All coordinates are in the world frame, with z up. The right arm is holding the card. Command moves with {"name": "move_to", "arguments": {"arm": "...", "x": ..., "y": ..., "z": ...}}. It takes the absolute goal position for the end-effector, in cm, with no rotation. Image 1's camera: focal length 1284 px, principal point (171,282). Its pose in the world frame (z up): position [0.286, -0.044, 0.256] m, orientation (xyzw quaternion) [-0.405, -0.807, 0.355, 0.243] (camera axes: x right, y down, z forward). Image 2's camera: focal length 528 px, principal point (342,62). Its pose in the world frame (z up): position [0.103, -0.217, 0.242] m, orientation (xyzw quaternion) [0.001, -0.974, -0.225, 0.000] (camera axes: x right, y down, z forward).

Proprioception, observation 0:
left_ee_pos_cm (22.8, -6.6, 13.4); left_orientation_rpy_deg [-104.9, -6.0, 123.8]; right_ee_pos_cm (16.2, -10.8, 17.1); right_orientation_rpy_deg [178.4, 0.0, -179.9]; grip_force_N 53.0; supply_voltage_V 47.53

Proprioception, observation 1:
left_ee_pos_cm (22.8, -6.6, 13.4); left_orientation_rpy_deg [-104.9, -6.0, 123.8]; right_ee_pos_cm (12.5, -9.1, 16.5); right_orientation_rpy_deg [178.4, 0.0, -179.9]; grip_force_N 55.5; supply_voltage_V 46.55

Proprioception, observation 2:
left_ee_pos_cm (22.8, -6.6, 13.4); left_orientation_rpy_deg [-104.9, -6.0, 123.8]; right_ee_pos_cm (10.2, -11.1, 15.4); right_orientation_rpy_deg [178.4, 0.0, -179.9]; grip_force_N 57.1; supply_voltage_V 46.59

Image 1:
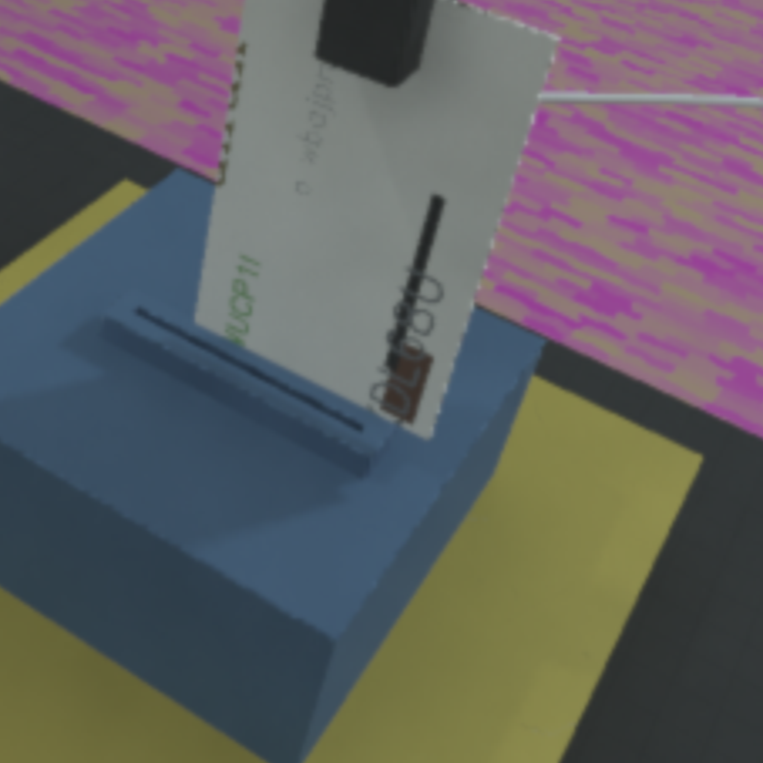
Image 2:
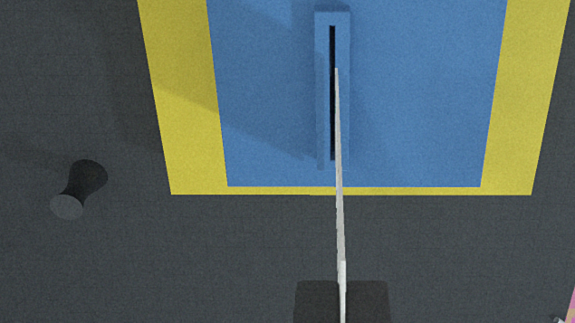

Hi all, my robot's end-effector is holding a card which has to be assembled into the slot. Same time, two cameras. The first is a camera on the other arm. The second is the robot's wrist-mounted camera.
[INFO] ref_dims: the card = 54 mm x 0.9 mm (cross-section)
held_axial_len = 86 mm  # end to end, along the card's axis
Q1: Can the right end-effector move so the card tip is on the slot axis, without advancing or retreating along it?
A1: {"name": "move_to", "arguments": {"arm": "right", "x": 10.4, "y": -12.4, "z": 15.4}}
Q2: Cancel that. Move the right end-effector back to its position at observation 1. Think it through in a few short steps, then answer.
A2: Now at (10.2, -11.1, 15.4)
Move by (2.3, 2.0, 1.1)
x: 10.2 + 2.3 = 12.5
y: -11.1 + 2.0 = -9.1
z: 15.4 + 1.1 = 16.5
=> {"name": "move_to", "arguments": {"arm": "right", "x": 12.5, "y": -9.1, "z": 16.5}}
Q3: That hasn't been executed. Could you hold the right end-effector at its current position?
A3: {"name": "move_to", "arguments": {"arm": "right", "x": 10.2, "y": -11.1, "z": 15.4}}
